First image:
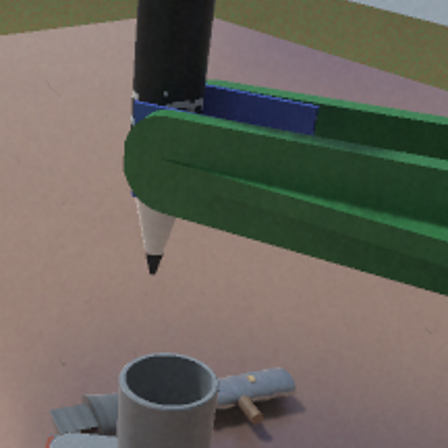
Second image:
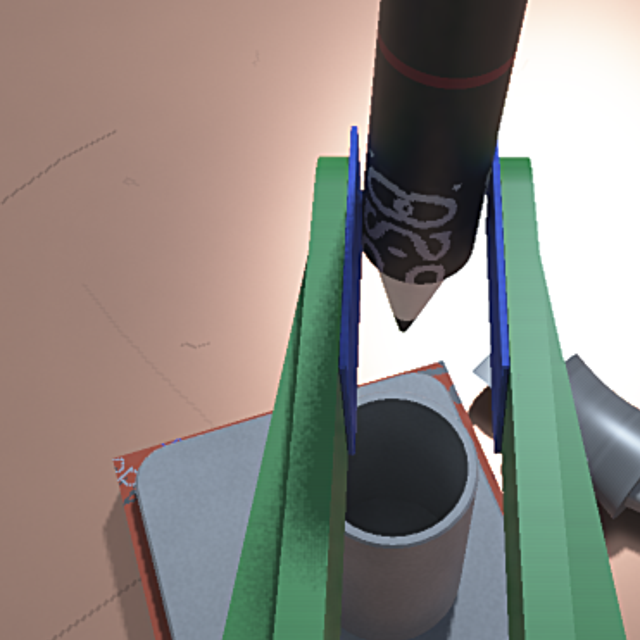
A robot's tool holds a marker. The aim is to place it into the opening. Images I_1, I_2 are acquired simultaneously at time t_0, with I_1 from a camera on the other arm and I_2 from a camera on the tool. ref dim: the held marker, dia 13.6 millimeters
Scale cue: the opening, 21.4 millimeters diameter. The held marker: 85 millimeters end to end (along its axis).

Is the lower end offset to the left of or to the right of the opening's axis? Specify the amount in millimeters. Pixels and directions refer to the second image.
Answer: right, 0.3 mm
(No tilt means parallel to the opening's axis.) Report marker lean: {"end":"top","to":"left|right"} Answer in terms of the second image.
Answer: {"end":"top","to":"right"}
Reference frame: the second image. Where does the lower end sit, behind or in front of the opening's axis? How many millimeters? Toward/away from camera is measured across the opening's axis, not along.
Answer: behind, 6.5 mm
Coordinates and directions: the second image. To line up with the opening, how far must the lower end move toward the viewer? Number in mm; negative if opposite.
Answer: 6.5
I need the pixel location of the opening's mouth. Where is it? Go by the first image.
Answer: (169,379)
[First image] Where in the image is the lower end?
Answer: (152,273)
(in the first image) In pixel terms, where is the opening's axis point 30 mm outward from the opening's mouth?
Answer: (179,261)
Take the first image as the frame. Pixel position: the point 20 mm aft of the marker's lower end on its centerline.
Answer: (160,178)
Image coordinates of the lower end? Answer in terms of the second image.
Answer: (403,328)
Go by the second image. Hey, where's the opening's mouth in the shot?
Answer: (392,465)
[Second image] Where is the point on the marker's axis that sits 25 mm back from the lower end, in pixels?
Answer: (421,208)
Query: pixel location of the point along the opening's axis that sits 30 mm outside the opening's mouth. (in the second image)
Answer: (399,352)
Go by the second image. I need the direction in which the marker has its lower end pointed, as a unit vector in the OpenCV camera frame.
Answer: [-0.10, 0.63, 0.77]
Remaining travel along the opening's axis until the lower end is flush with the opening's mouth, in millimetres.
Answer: 25.3 mm
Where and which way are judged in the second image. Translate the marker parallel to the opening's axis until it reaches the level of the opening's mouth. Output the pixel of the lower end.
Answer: (397,424)
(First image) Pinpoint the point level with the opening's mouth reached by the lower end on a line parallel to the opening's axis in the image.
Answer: (146,370)
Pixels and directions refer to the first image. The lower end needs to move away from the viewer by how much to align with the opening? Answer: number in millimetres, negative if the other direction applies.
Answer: -3.2
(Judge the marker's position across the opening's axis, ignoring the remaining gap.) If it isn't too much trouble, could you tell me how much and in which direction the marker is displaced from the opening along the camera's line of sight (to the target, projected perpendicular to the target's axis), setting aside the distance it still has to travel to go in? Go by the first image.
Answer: 3.2 mm away from the camera
